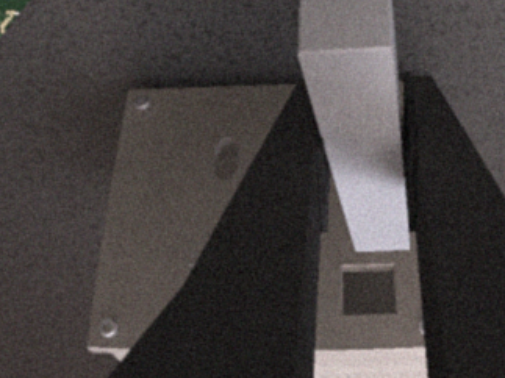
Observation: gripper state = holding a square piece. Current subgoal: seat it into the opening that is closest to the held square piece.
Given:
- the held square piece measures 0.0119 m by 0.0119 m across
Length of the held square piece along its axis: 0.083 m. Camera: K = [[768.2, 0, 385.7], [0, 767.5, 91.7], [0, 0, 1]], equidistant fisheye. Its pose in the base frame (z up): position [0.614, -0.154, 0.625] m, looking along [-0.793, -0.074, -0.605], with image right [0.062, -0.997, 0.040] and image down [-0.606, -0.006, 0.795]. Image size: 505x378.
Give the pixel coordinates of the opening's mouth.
(368, 289)
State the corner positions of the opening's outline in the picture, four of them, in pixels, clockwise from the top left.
(341, 266), (393, 264), (396, 312), (342, 314)
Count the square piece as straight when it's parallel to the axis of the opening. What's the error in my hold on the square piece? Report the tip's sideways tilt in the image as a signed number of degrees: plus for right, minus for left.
3.3°
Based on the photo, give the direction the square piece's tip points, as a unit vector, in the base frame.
[-0.98, -0.12, -0.14]
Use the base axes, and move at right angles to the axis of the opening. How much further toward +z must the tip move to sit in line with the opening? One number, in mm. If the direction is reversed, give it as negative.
2.3
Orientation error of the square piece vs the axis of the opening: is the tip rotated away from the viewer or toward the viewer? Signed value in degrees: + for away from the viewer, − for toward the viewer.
8.0
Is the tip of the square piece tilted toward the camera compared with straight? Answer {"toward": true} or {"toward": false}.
{"toward": false}
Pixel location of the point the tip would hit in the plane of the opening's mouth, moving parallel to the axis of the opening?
(382, 280)
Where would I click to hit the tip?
(382, 226)
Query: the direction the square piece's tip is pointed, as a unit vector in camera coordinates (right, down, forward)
[0.05, 0.49, 0.87]
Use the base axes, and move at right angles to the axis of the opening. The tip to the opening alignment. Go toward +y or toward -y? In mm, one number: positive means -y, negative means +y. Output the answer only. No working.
-3.7
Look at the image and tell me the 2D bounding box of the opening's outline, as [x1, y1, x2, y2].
[341, 264, 396, 314]
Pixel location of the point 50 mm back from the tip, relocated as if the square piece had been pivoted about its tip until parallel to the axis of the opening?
(381, 90)
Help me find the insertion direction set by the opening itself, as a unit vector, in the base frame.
[-1.00, -0.06, 0.00]
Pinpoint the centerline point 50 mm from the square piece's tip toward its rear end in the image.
(364, 126)
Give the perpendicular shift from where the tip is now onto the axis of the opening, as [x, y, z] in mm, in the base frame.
[-0.2, 3.7, 2.3]
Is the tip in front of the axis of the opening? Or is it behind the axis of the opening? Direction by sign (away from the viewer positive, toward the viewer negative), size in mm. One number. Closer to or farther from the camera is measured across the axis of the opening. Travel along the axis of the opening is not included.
2.4
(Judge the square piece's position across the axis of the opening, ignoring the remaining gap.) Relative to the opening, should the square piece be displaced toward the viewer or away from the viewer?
Toward the viewer
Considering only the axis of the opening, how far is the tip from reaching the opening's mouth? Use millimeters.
31.1 mm
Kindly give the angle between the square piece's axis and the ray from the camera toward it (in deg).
19.4°
